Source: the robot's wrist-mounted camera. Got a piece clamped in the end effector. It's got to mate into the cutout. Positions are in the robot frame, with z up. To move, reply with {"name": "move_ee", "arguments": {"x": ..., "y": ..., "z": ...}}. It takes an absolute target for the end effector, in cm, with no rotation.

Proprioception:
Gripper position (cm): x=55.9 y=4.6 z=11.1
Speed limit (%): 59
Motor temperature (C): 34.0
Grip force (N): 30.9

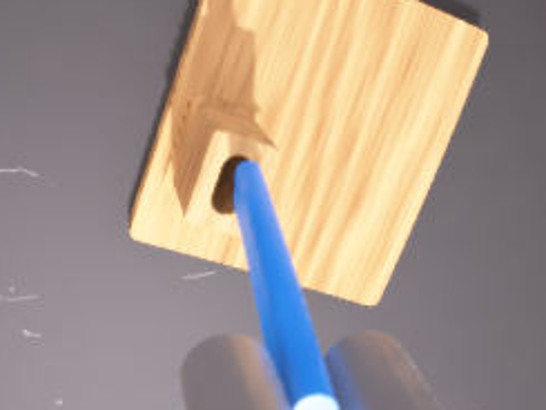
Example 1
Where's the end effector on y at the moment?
4.6 cm
